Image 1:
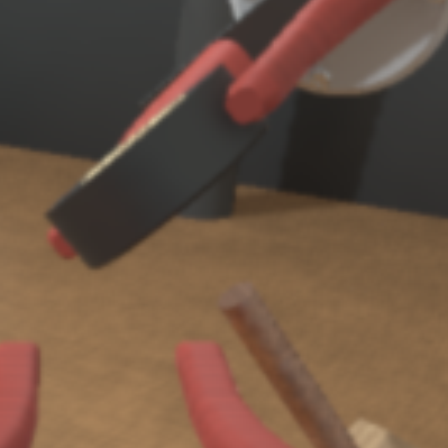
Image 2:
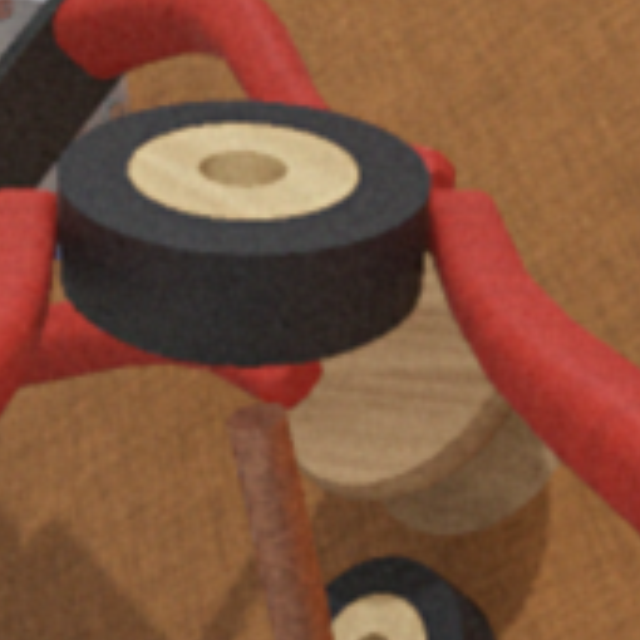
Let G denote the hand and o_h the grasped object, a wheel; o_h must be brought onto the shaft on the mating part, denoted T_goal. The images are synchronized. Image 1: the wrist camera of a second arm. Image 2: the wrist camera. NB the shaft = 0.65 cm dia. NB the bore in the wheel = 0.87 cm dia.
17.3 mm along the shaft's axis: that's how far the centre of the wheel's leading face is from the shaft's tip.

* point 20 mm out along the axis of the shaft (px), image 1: (169, 196)
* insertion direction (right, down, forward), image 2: [0.21, 0.94, 0.25]
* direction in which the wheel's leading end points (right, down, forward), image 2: [0.00, 0.92, 0.40]
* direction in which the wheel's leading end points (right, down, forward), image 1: [0.65, 0.75, 0.11]
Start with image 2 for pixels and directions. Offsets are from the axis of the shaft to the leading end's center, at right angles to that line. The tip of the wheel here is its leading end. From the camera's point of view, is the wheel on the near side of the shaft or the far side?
The near side.
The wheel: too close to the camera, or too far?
Too close
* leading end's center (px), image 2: (240, 277)
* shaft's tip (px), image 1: (235, 295)
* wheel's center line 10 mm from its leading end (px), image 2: (242, 186)
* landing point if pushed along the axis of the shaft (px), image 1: (233, 281)
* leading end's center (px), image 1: (179, 198)
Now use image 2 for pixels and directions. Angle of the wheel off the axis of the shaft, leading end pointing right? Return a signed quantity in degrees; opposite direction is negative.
-12
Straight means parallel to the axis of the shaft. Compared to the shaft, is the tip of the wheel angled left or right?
Left.
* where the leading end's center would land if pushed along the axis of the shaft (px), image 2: (273, 432)
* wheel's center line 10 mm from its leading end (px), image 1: (138, 149)
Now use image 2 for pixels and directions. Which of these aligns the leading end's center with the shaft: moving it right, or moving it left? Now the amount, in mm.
1 mm left
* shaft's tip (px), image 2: (256, 416)
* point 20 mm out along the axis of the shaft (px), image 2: (218, 240)
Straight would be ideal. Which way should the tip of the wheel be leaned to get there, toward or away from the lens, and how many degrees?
Toward the lens, 9°
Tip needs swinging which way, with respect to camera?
Toward the camera.
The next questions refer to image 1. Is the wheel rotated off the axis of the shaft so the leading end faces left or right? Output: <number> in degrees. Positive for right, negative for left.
6
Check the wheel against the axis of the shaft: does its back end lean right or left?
left
